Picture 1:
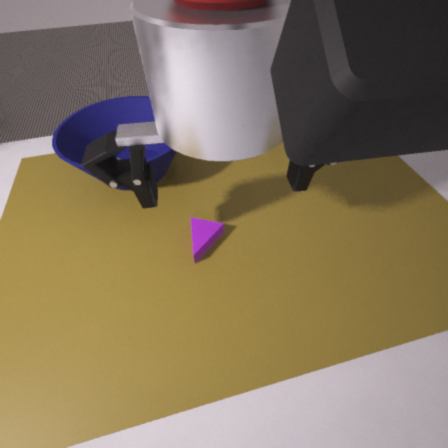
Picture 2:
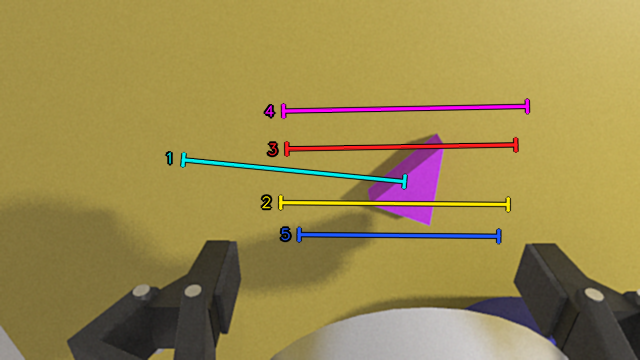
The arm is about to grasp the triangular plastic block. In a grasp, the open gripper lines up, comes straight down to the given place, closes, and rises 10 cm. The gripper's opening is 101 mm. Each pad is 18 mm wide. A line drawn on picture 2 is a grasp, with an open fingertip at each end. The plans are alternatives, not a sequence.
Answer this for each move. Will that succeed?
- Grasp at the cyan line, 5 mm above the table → No.
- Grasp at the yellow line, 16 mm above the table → No.
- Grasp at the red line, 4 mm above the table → Yes.
